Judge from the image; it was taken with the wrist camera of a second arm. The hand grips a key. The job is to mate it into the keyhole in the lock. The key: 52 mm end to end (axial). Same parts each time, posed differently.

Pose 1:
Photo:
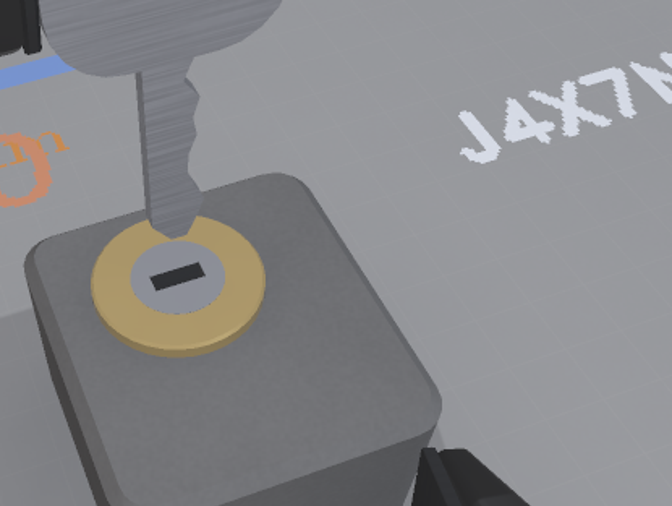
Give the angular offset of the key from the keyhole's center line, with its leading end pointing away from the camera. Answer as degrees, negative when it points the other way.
0

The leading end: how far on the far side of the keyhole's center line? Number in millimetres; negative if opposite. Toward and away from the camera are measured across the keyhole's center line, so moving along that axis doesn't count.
0

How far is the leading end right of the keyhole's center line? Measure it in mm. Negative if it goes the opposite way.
0

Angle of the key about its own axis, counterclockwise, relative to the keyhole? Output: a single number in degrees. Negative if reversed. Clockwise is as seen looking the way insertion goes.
0

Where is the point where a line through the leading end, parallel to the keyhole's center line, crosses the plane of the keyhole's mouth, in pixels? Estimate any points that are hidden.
(177, 276)

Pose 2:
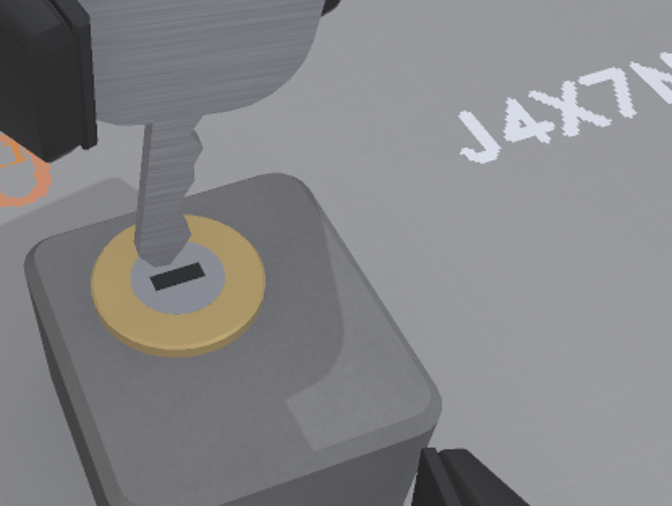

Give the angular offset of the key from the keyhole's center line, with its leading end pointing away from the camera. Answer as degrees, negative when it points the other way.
4

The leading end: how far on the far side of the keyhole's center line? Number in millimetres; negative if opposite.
0

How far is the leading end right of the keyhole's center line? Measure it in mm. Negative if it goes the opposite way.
-2

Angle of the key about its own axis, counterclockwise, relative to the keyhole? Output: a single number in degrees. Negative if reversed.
-3

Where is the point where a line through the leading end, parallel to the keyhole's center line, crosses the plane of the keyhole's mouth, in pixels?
(161, 277)

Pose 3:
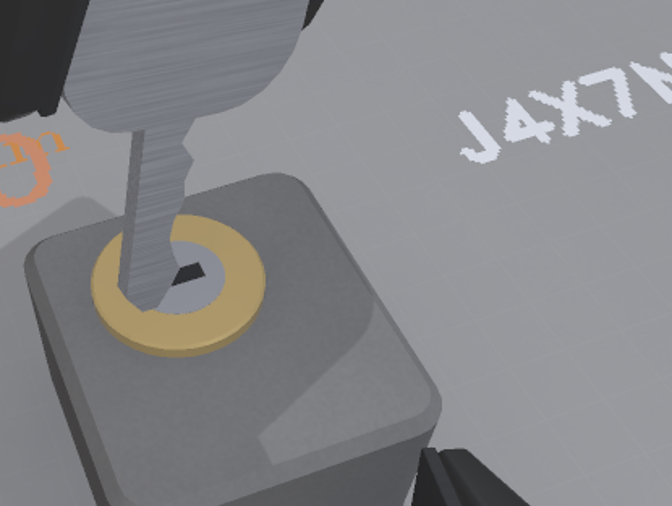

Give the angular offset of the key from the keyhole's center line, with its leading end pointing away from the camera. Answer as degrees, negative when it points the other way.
-7

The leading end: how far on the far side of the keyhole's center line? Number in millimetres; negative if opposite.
-11

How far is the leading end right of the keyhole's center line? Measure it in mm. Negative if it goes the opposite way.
-4

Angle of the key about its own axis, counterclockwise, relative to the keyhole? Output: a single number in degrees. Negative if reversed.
8

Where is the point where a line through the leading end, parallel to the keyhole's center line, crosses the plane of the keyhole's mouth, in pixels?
(148, 343)

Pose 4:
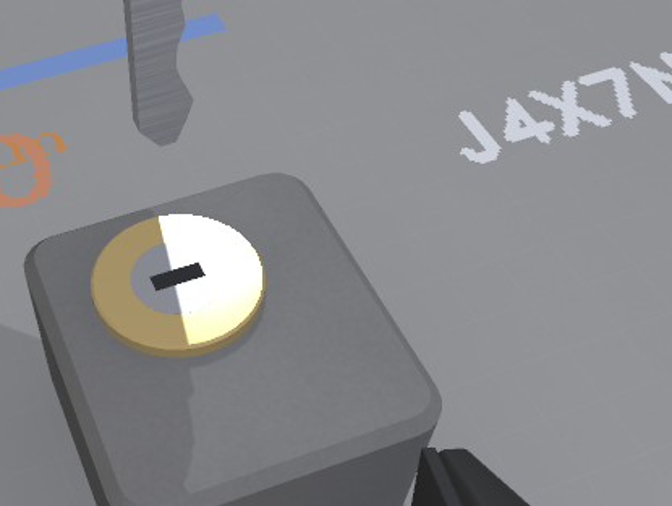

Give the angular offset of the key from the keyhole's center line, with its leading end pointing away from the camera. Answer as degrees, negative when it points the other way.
1

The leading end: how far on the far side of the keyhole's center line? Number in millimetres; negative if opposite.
6

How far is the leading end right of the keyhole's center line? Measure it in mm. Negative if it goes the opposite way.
-1

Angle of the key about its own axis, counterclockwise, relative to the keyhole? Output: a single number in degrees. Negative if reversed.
0

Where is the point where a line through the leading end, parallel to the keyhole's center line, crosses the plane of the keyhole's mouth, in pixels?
(169, 246)

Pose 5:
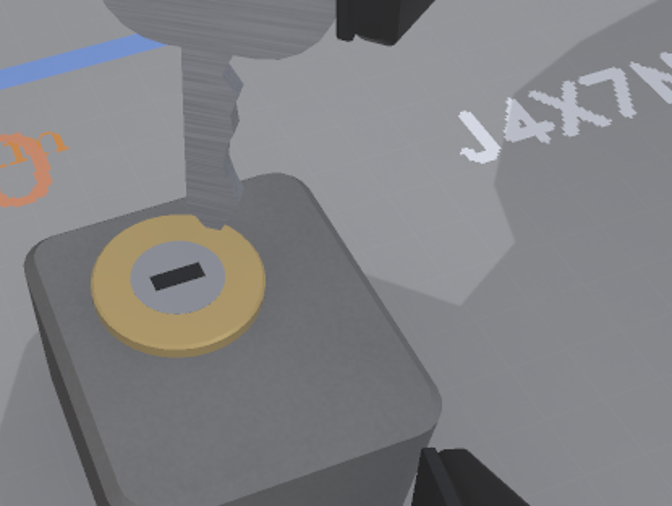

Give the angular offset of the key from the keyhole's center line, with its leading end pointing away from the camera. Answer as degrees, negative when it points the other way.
-1

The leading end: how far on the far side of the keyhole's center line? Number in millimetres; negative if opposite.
2

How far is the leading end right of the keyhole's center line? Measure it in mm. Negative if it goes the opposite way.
5

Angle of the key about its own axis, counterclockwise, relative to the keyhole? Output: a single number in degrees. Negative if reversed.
-39

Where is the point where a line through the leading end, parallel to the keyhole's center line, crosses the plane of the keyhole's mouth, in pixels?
(214, 262)

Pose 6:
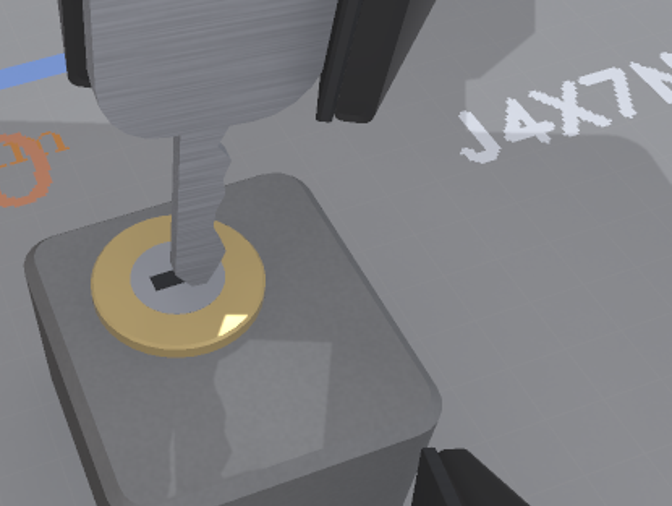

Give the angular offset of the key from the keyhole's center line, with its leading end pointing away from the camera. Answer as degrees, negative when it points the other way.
-1

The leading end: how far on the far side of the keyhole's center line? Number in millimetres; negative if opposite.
-1

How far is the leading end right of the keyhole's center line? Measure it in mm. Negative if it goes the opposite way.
3

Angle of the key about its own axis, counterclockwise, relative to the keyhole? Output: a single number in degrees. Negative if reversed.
-3

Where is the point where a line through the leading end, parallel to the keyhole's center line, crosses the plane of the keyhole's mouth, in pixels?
(196, 279)

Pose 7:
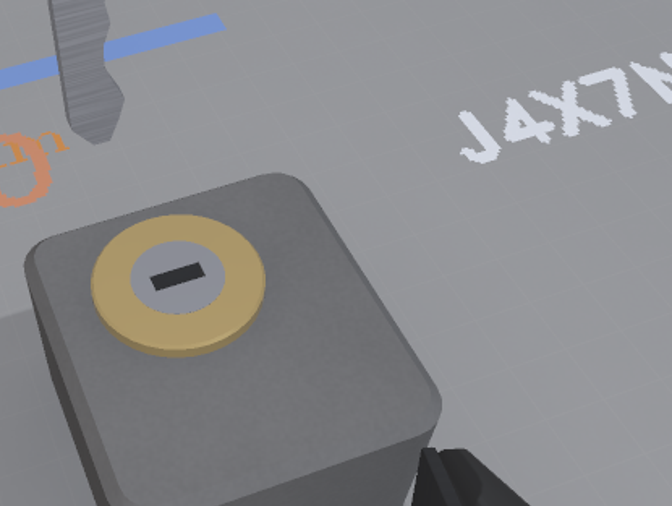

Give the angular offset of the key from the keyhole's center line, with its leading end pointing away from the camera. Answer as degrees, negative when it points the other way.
0

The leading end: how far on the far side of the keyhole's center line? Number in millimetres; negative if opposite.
7

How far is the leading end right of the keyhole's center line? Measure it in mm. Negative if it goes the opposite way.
-9

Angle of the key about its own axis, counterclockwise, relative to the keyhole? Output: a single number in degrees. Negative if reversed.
0

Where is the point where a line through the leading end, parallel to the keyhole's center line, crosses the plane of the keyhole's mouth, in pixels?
(112, 242)

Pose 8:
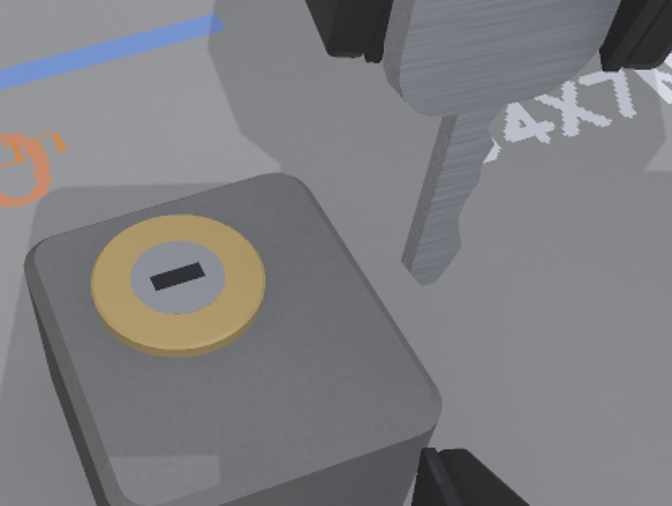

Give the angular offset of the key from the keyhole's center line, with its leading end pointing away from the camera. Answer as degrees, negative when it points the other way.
-8

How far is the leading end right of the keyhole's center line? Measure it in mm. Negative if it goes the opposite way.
32

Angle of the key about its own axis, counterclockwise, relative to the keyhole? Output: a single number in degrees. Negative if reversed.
0

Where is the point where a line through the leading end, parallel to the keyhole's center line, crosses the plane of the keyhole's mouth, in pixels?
(421, 284)
